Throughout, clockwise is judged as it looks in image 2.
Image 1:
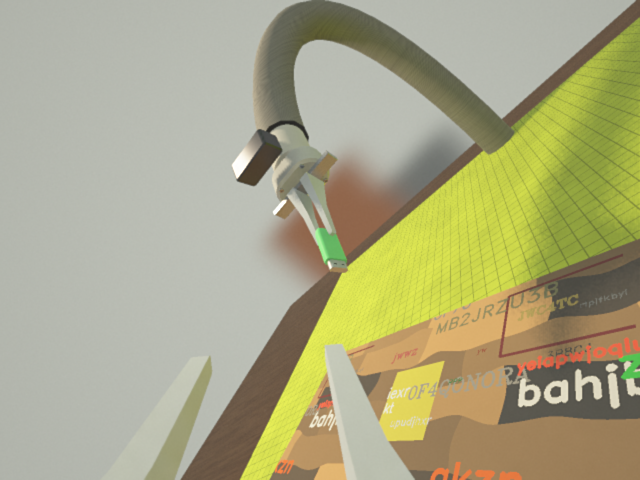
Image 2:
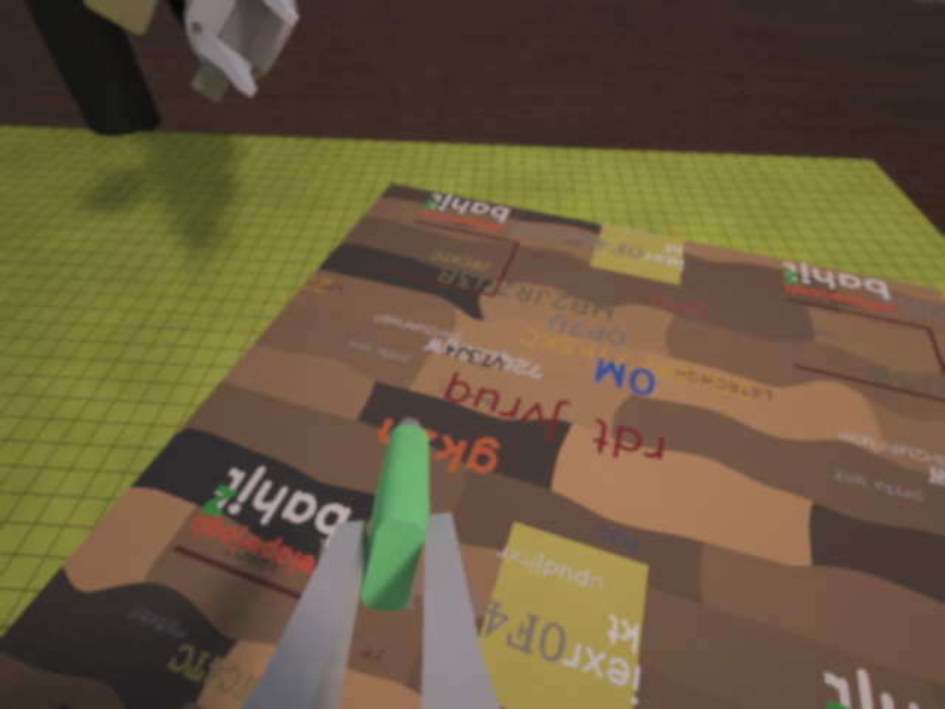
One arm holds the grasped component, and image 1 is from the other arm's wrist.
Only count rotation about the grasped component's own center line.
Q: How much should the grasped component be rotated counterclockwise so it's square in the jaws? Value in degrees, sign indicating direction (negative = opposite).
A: 18
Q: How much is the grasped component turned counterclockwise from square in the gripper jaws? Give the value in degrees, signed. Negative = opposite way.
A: -18
